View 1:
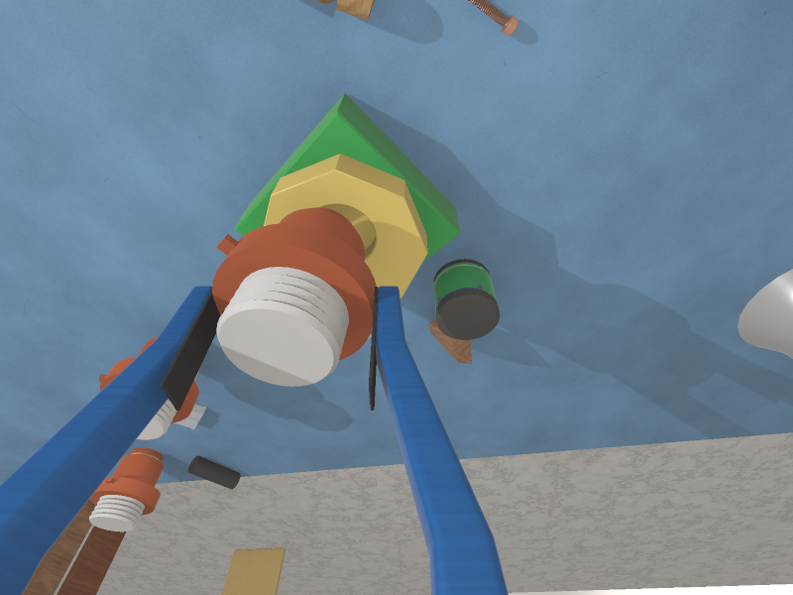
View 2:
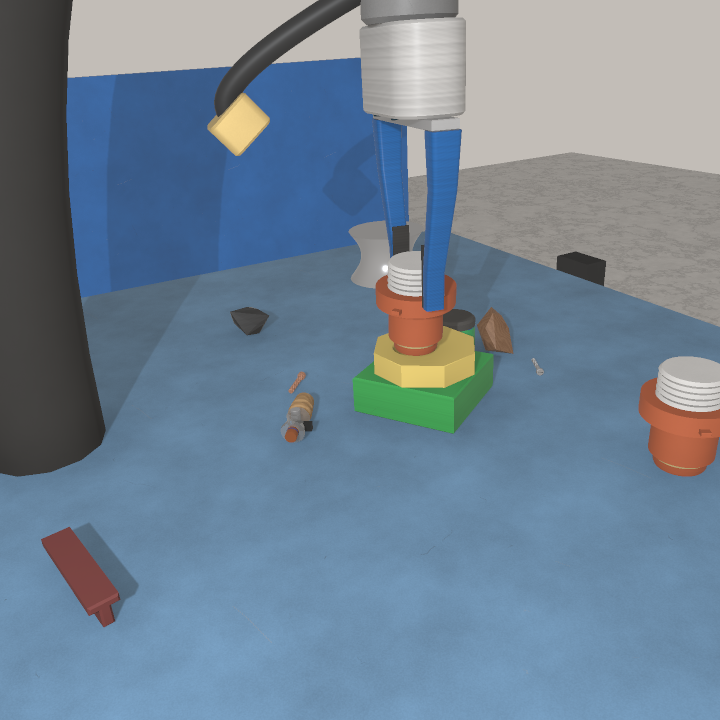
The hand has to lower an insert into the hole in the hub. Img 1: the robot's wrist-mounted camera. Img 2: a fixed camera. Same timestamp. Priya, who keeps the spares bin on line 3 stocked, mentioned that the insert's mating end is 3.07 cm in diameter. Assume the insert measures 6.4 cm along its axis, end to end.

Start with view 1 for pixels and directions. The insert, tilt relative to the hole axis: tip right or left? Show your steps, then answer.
Tip at [324, 238]
50 mm back along its center line: [290, 318]
If it were straight, that would be at [301, 319]
The difference has a component of 10.8 px left
At about 3.07 px/mm, that's 10.8 / 3.07 = 3.5 mm
Its rear end leans asin(3.5 / 50) = 4° that way, so its tip points right
Final answer: Right
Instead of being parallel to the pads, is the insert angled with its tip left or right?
Right
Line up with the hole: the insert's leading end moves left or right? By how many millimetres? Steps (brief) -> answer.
Tip at [324, 238], hole at [340, 237]
Gap along the axis ≈ 3.3 mm
Pushed straight in, it lands at [325, 234]
Its miss has a component of 14.9 px left
Scale that way ≈ 2.33 px/mm
Offset = 14.9 / 2.33 = 6.4 mm
Final answer: Right, 6.4 mm
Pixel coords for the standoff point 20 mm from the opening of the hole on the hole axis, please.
[334, 264]
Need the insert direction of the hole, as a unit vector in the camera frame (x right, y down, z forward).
[0.02, -0.66, 0.75]
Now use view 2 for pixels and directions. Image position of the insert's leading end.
[415, 346]
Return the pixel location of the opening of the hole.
[414, 346]
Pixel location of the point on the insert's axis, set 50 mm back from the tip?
[415, 280]
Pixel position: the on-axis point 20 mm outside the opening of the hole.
[414, 320]
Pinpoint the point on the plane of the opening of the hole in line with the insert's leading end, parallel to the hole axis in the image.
[415, 350]
